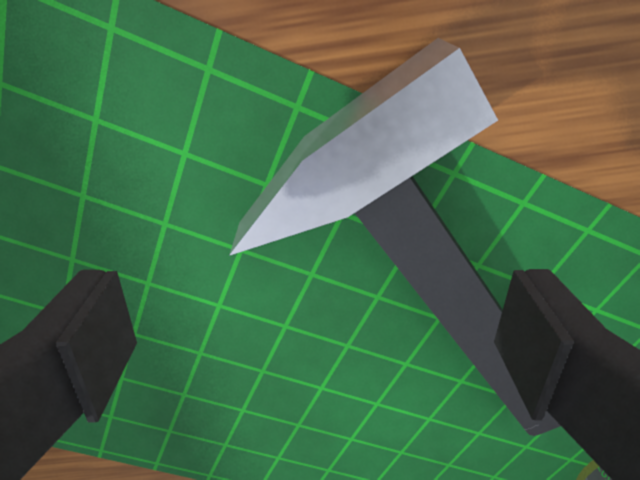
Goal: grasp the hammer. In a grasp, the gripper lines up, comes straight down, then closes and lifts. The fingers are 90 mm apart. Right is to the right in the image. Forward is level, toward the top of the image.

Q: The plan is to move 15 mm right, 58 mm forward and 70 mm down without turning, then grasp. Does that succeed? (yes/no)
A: no

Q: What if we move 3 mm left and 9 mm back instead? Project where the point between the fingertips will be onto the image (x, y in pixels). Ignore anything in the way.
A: (304, 336)

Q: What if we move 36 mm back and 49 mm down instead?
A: (316, 299)

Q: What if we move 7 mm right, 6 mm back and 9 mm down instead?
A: (343, 302)

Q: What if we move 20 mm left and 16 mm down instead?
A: (242, 270)

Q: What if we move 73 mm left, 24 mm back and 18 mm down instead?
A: (74, 334)

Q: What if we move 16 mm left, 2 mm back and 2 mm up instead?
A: (251, 319)

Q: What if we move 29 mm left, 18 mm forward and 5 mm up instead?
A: (177, 255)
